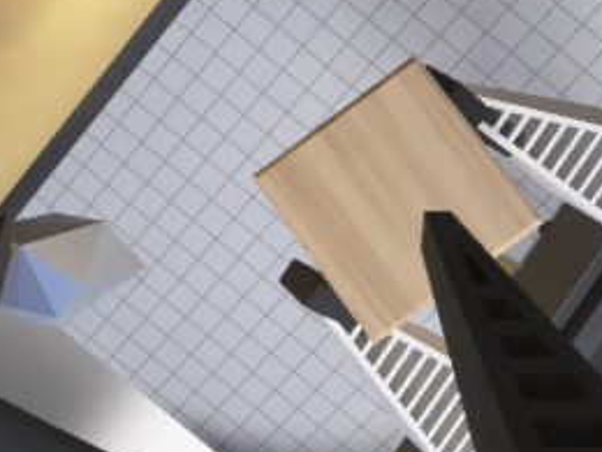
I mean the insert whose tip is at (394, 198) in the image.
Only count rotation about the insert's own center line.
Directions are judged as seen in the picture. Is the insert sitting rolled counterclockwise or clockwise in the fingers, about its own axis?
Clockwise

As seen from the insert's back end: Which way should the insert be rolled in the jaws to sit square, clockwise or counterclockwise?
Clockwise

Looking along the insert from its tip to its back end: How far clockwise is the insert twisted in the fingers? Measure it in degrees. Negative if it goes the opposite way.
18.9

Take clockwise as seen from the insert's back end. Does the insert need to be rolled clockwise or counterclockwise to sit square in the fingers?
Clockwise
